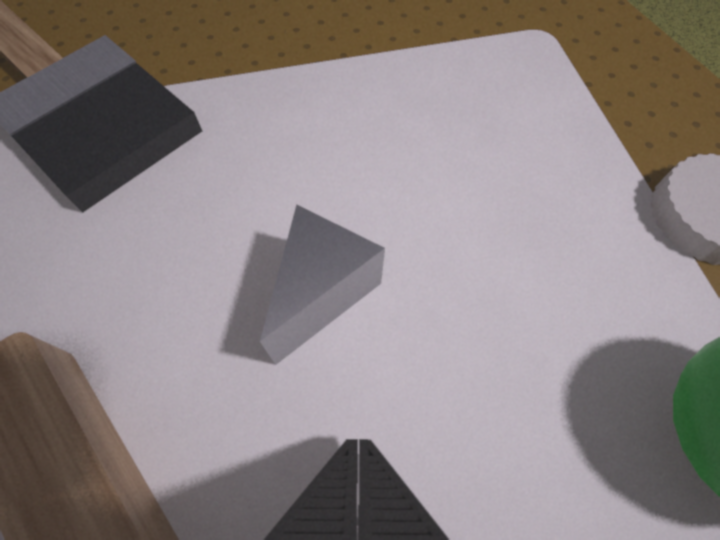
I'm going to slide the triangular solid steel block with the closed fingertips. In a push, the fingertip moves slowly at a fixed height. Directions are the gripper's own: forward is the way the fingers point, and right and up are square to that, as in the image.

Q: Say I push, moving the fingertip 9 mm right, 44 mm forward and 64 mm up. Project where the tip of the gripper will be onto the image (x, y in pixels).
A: [383, 228]

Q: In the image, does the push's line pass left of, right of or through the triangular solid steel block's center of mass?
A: Right of it

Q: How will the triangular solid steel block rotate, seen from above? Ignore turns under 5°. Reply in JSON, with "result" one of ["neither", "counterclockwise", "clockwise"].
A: {"result": "counterclockwise"}

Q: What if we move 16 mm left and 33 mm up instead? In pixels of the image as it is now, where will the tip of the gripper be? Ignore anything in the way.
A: [305, 344]

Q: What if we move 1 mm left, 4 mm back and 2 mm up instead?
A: [356, 453]

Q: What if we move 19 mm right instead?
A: [420, 451]

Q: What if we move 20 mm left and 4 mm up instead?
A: [291, 438]

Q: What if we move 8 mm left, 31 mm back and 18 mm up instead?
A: [321, 452]
